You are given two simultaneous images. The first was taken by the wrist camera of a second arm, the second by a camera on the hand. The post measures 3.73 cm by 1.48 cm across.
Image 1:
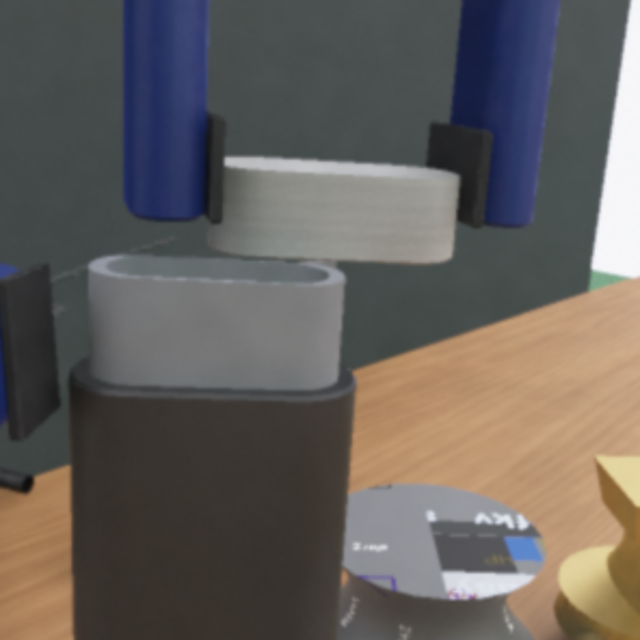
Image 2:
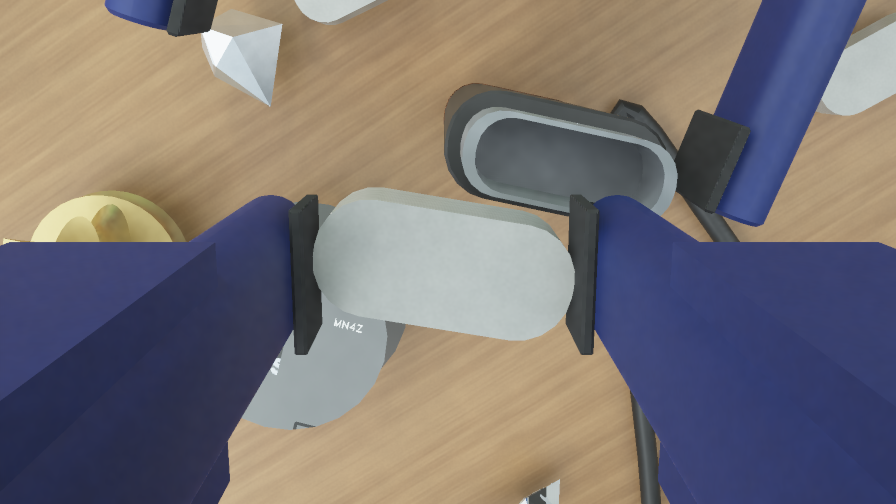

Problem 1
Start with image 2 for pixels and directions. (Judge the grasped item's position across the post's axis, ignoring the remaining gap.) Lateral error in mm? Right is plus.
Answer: -21.5 mm
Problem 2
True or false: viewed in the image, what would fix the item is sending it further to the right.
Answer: True
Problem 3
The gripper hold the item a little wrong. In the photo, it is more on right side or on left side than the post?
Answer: Left side
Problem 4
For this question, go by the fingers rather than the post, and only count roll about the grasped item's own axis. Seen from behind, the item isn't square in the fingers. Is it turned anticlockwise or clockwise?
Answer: clockwise
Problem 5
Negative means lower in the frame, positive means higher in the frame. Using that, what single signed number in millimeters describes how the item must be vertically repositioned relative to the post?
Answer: +14.5 mm
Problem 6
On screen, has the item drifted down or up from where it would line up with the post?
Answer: Down
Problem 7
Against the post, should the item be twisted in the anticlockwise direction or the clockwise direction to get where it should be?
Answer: clockwise
